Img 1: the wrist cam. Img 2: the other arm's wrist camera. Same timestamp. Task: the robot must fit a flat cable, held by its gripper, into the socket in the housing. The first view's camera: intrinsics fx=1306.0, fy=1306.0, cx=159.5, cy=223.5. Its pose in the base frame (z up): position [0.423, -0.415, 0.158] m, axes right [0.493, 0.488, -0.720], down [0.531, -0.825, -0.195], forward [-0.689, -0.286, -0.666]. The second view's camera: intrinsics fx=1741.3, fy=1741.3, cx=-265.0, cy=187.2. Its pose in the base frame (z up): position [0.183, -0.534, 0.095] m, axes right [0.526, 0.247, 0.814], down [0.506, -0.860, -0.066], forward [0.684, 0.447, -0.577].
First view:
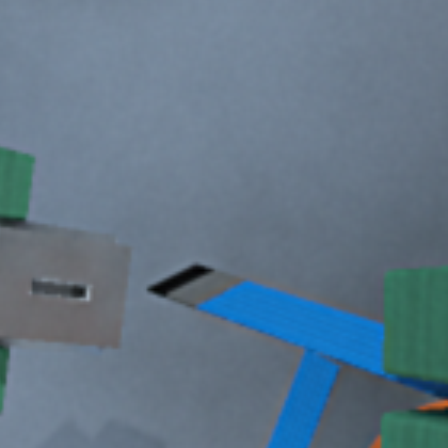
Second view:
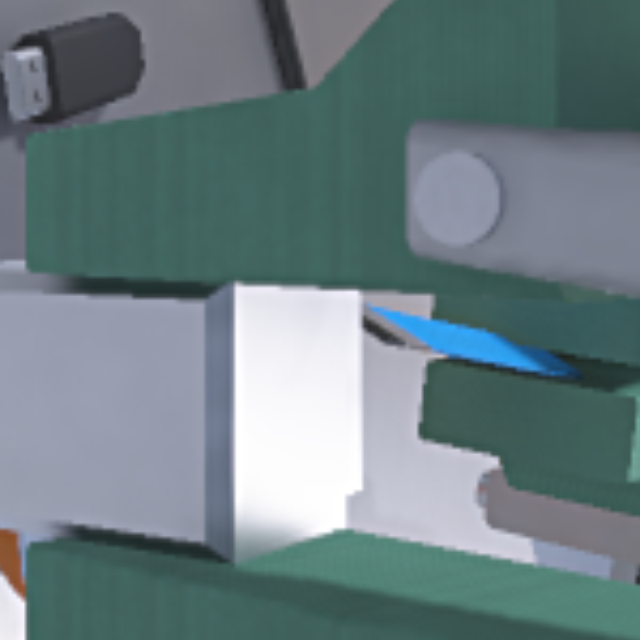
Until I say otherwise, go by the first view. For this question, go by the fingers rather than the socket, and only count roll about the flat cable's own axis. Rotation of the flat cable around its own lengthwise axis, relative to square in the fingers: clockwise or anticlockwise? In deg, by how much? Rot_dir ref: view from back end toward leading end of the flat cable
Anticlockwise, 23°
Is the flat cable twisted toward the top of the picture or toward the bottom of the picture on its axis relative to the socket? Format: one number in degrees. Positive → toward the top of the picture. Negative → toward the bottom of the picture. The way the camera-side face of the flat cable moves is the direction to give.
-30
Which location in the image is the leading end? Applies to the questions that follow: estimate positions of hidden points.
(172, 277)
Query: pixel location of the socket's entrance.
(61, 289)
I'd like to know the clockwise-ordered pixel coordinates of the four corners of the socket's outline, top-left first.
(34, 279), (88, 286), (87, 298), (33, 292)
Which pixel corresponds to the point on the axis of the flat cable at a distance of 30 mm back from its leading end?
(340, 335)
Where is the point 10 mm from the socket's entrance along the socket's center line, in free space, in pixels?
(101, 294)
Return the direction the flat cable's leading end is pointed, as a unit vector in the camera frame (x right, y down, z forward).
[-0.56, -0.16, 0.81]
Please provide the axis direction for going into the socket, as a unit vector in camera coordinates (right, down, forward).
[-0.58, -0.02, 0.81]
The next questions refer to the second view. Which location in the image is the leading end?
(350, 318)
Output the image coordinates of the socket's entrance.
(221, 377)
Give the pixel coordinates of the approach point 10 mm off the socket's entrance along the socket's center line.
(279, 366)
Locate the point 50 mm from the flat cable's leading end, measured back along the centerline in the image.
(539, 357)
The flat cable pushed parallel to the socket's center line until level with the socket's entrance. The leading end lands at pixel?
(217, 336)
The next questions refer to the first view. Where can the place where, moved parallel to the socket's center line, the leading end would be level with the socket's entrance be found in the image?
(65, 267)
